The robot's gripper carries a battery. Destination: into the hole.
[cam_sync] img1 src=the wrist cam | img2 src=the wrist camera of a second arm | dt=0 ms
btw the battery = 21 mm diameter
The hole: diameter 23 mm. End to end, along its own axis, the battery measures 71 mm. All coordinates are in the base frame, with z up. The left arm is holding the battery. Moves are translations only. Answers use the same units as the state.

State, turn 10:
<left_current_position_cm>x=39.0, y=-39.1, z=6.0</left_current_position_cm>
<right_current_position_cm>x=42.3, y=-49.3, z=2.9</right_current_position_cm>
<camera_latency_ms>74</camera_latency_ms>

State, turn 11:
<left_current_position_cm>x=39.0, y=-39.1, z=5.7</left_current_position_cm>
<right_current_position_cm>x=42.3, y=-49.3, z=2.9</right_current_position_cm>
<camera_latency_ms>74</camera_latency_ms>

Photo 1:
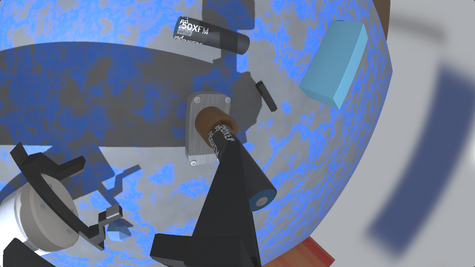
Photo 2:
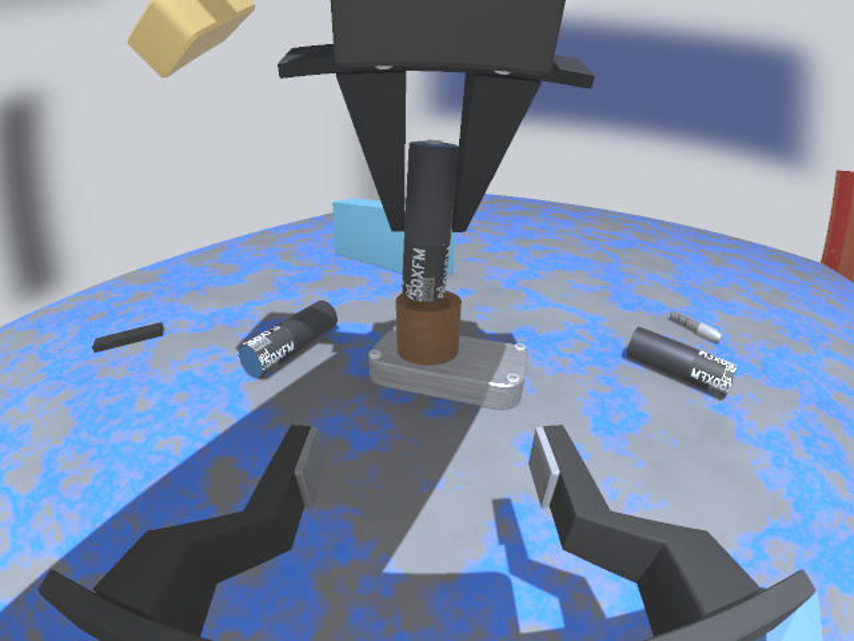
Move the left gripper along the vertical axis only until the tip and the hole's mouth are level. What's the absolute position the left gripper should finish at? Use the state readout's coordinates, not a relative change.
x=39.0, y=-39.1, z=5.1
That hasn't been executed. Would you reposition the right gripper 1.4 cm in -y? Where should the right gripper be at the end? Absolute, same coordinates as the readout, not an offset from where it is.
x=42.3, y=-50.7, z=2.9
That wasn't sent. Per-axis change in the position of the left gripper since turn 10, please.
x=0.0, y=0.0, z=-0.3
